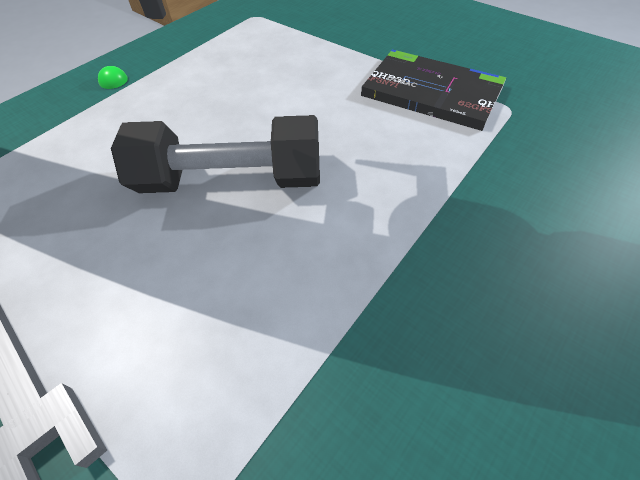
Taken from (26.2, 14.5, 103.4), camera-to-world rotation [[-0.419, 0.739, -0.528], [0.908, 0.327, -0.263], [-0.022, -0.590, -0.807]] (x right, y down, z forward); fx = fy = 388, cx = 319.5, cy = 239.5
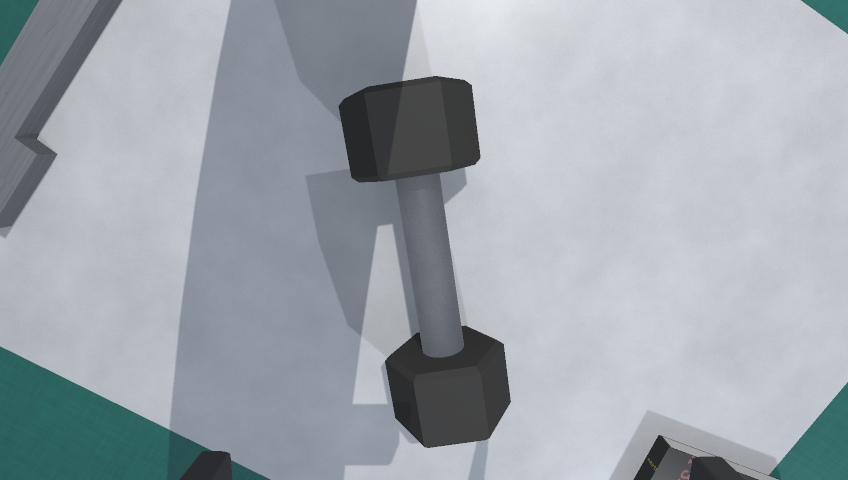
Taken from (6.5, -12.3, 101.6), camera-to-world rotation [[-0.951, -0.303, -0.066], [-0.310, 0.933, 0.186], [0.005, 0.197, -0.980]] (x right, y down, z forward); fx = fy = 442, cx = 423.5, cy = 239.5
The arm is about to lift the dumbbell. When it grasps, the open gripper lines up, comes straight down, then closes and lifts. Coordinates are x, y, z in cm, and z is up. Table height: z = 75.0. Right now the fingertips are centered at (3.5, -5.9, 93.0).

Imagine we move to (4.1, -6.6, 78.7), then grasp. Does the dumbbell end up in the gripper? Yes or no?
No

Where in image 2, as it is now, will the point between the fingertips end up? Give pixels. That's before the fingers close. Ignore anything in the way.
(430, 268)

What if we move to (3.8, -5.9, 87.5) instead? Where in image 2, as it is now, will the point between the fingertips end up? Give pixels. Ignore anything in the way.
(437, 354)

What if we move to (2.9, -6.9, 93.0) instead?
(501, 441)

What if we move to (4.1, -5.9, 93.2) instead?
(435, 470)

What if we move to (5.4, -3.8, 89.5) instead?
(370, 433)

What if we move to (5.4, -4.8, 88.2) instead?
(384, 382)
